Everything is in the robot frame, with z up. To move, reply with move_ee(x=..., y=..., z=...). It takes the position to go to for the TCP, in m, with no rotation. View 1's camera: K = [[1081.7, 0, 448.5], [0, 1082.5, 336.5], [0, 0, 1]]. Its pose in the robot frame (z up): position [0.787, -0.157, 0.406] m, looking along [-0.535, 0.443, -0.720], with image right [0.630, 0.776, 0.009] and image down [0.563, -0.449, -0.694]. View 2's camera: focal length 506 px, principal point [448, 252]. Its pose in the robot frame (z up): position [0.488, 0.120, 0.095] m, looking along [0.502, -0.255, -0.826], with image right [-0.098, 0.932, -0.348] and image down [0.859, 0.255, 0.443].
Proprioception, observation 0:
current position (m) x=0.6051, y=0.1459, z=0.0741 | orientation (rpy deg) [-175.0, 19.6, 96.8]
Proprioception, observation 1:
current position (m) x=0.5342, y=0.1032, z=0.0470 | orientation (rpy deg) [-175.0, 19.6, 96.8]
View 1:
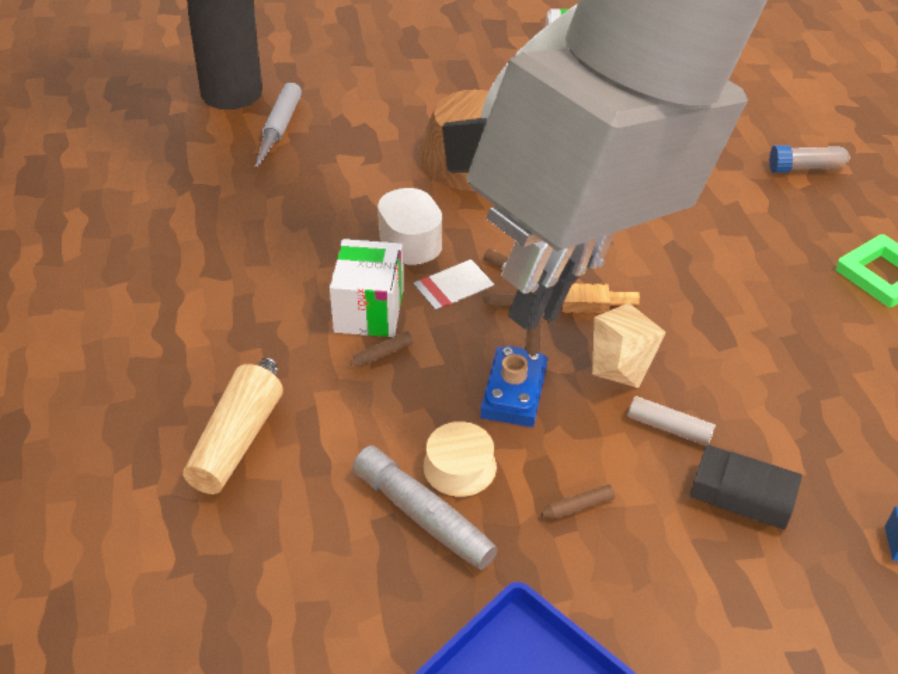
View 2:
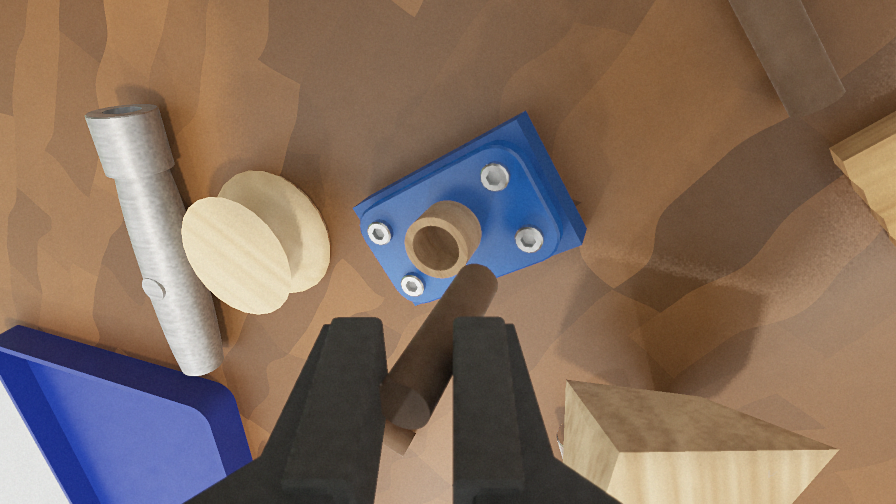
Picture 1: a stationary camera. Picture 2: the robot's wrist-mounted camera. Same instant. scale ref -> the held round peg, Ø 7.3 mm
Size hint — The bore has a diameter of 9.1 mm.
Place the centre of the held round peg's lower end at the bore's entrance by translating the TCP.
move_ee(x=0.5329, y=0.0935, z=0.0465)
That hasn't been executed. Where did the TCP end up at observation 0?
x=0.6051, y=0.1459, z=0.0741
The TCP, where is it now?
x=0.5342, y=0.1032, z=0.0470
